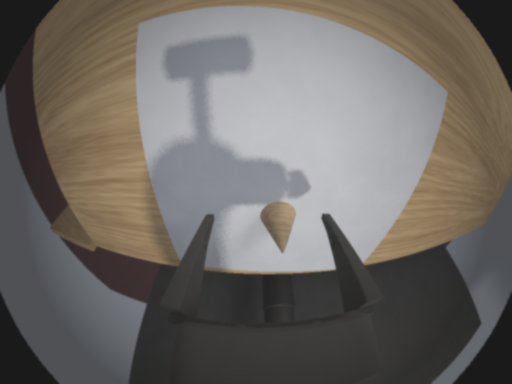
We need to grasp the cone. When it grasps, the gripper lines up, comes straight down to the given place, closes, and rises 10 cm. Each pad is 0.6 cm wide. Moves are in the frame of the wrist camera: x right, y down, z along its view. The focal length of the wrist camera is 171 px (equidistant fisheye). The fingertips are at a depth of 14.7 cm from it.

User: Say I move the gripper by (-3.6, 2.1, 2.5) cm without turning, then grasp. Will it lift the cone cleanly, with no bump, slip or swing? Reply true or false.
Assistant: false
